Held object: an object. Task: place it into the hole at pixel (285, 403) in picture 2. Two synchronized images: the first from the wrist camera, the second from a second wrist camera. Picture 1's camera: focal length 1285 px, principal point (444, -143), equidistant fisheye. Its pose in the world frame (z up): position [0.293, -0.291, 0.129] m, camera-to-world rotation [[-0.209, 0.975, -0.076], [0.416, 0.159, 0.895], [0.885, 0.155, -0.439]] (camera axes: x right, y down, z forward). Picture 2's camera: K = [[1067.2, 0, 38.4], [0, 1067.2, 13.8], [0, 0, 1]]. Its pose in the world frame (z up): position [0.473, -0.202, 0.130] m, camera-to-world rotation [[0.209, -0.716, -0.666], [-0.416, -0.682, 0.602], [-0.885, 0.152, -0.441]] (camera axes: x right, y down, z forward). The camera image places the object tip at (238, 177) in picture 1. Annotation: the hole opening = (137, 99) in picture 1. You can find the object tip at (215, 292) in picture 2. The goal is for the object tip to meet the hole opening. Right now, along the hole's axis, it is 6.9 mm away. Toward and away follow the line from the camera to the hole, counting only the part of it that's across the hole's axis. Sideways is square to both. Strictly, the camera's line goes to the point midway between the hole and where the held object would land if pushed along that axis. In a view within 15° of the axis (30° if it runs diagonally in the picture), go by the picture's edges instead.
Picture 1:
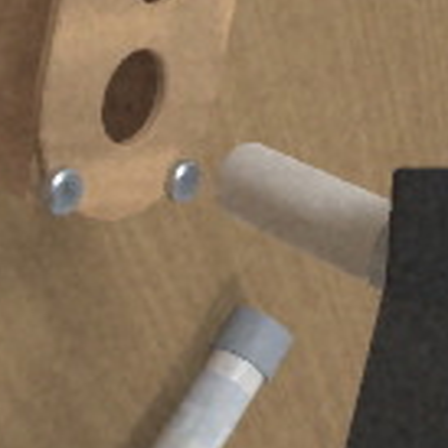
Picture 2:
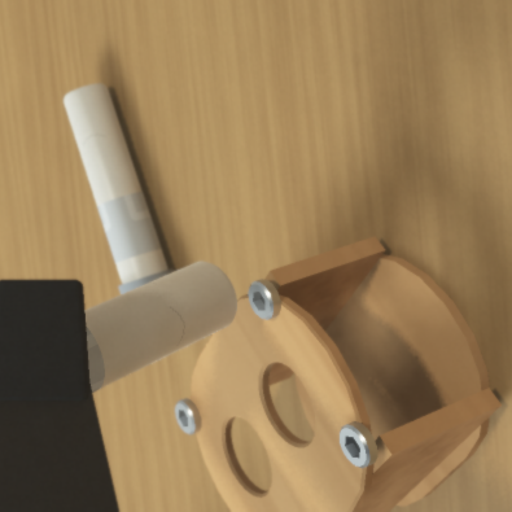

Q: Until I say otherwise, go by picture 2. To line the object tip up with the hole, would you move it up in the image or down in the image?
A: Down

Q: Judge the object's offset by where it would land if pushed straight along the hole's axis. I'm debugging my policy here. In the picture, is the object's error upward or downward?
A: Upward

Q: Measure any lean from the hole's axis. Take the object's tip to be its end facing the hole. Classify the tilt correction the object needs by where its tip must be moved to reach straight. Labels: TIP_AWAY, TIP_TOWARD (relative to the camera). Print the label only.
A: TIP_TOWARD

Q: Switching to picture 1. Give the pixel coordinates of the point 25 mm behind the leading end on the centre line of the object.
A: (378, 241)

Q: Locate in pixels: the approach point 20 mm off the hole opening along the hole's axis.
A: (260, 140)

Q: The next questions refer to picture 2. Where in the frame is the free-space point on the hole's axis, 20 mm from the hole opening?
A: (184, 444)

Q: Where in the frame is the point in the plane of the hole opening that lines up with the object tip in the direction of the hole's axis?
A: (248, 281)

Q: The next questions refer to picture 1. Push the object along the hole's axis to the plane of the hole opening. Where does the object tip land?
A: (199, 163)
